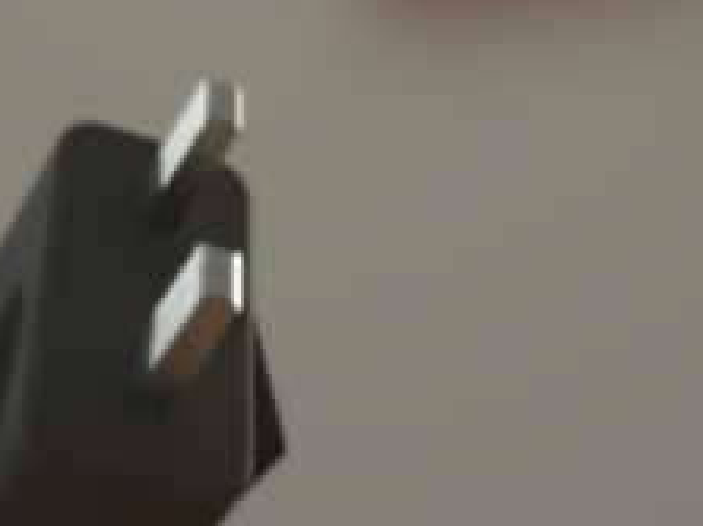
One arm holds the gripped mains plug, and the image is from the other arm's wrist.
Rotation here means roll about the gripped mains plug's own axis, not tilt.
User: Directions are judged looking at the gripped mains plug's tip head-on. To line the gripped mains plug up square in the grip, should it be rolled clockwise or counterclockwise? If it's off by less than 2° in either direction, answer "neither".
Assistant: Counterclockwise
